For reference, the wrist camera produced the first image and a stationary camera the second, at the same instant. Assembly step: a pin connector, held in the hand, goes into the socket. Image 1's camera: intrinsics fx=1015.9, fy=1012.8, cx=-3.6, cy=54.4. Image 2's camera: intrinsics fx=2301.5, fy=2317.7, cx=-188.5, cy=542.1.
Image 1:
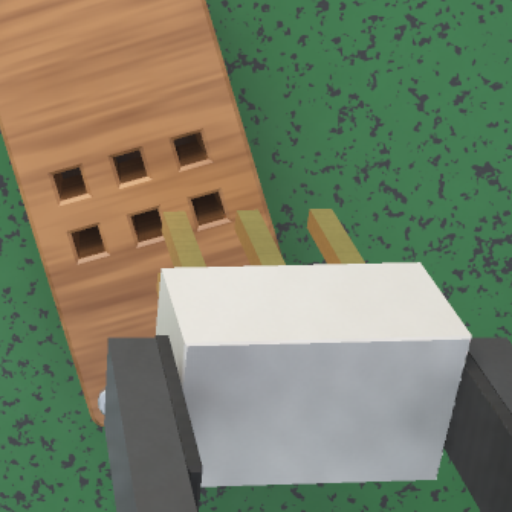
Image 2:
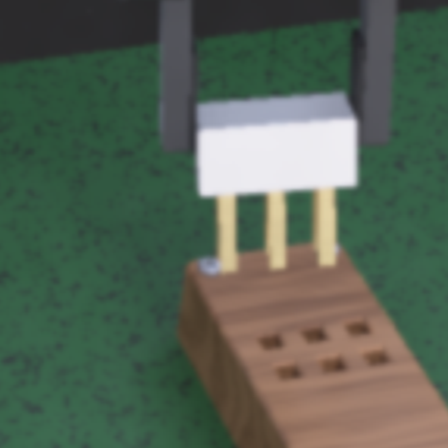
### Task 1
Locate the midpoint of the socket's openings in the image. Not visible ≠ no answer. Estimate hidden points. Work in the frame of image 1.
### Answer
[139, 197]
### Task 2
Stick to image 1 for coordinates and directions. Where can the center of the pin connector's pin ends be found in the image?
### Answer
[242, 249]
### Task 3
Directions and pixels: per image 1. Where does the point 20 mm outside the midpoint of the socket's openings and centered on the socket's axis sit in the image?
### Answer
[145, 223]
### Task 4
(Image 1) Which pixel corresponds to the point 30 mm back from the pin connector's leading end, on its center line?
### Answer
[299, 376]
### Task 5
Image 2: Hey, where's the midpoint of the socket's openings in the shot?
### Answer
[323, 348]
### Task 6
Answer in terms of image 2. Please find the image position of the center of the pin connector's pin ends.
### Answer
[275, 258]
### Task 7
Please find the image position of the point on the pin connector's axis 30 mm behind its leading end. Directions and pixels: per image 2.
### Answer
[273, 141]
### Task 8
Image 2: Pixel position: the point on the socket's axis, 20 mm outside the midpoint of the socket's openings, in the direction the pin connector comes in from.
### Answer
[335, 286]
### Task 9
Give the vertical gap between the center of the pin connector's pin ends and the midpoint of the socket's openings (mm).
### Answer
25.9 mm
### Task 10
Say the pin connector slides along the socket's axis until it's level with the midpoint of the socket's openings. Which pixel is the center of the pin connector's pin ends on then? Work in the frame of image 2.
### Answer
[261, 339]
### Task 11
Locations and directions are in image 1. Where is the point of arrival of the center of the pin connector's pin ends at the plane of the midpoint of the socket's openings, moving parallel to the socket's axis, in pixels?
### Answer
[221, 212]
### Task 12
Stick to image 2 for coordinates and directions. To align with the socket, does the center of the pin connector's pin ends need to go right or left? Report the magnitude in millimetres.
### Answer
right, 15.8 mm
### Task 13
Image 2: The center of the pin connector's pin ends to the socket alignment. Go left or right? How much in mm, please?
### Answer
right, 15.8 mm
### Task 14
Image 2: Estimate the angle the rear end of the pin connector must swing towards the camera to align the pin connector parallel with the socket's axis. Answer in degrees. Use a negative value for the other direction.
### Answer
18
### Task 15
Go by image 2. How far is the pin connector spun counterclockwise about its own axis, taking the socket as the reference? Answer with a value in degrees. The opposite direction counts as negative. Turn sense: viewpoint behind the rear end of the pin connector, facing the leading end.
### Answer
-18
